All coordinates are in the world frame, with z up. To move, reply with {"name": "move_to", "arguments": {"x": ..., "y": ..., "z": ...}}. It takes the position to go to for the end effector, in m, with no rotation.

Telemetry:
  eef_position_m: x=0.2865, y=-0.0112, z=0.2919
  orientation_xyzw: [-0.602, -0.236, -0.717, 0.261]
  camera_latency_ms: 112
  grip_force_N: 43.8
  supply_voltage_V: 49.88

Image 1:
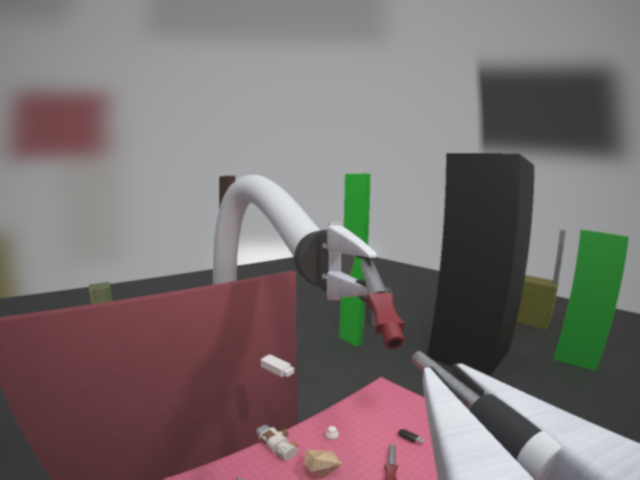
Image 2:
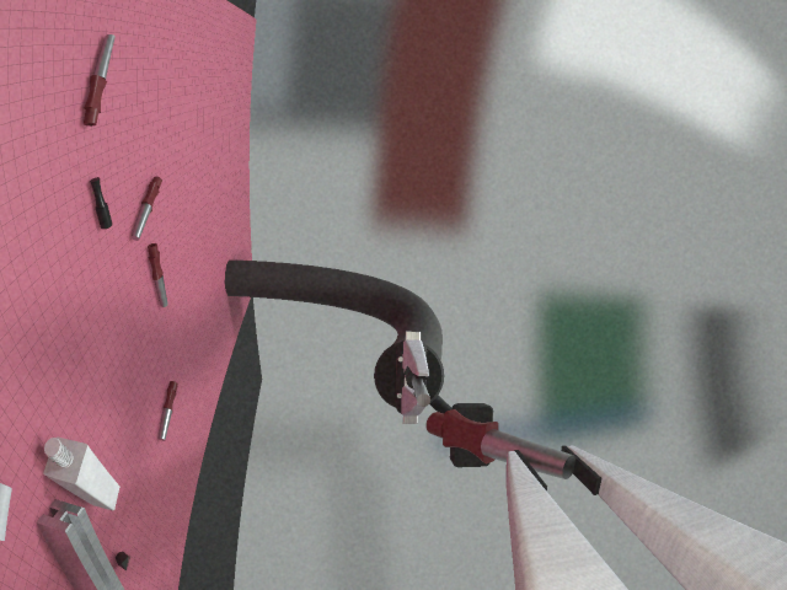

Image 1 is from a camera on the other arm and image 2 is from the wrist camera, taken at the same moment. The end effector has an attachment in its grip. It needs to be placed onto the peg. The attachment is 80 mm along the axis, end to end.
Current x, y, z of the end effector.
x=0.2865, y=-0.0112, z=0.2919
